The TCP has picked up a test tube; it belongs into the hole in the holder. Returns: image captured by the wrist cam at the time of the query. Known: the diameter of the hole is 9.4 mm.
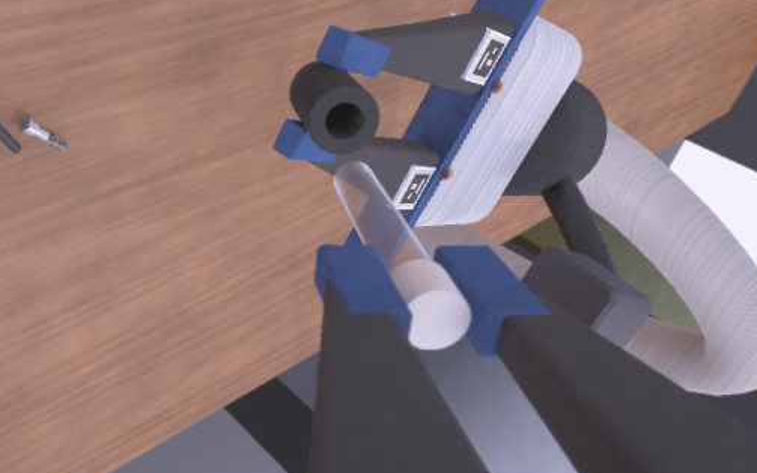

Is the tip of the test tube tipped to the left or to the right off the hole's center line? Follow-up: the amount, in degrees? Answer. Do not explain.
Right, 1°

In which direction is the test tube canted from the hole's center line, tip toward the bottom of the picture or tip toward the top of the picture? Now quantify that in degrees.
Up, 1°

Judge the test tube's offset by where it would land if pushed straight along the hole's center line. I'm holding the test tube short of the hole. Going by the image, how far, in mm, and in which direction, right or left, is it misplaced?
3.7 mm, left

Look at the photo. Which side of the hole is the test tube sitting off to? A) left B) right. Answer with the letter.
A

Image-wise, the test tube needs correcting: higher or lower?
Higher

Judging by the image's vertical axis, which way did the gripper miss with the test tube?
Down

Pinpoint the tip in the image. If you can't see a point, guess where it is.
(352, 178)

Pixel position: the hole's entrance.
(344, 121)

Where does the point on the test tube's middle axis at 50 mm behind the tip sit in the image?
(415, 286)

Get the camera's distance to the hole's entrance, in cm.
20.3 cm

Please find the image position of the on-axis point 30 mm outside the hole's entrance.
(374, 158)

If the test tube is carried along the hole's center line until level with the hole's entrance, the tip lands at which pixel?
(327, 141)

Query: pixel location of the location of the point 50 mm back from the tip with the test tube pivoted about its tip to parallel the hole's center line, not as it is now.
(421, 281)

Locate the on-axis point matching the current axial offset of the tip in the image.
(372, 156)
